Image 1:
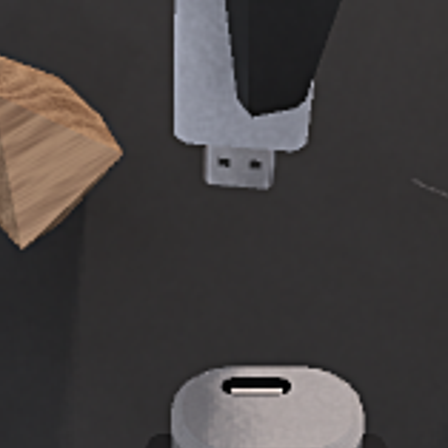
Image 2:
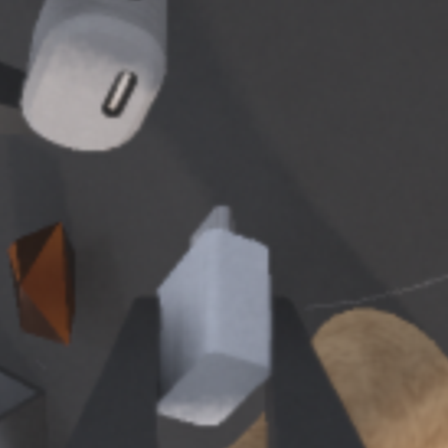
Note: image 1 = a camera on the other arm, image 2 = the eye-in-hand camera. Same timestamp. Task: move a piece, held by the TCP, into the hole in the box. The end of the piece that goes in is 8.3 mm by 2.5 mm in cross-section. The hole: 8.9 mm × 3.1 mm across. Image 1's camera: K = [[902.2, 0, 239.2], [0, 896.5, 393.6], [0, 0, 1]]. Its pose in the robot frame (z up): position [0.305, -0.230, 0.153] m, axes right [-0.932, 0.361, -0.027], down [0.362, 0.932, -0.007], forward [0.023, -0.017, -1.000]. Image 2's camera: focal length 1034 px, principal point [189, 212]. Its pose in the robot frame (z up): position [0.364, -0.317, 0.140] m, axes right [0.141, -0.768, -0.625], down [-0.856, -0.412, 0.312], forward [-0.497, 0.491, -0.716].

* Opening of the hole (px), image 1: [256, 386]
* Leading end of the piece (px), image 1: [238, 182]
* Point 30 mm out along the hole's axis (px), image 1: [260, 183]
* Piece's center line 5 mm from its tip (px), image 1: [240, 145]
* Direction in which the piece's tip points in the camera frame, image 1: [-0.05, 0.70, 0.71]
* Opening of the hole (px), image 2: [119, 94]
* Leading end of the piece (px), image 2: [211, 224]
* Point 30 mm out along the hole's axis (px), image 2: [107, 256]
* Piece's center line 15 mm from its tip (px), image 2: [211, 322]
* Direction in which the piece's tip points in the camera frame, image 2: [0.02, -0.75, 0.66]
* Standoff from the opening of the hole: 22 mm
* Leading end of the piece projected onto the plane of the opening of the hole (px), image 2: [209, 110]
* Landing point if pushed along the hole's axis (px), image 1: [238, 320]

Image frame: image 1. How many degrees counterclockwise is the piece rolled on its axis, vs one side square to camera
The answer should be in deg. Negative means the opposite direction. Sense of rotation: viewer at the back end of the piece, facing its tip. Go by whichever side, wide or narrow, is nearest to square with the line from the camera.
-2

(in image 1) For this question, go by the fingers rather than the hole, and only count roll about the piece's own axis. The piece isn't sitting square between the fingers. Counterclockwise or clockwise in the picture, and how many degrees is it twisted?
Clockwise, 26°

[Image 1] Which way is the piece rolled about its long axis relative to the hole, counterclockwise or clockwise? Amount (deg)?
4 degrees clockwise

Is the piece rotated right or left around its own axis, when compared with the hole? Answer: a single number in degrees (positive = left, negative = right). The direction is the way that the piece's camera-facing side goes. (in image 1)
4

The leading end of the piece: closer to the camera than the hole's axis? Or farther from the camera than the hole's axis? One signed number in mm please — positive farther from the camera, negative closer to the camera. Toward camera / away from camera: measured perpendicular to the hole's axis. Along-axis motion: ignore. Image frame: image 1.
13

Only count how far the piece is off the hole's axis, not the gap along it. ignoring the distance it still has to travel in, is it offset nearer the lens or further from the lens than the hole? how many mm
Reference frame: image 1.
further from the lens, 13 mm

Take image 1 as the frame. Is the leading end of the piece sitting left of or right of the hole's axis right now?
Left
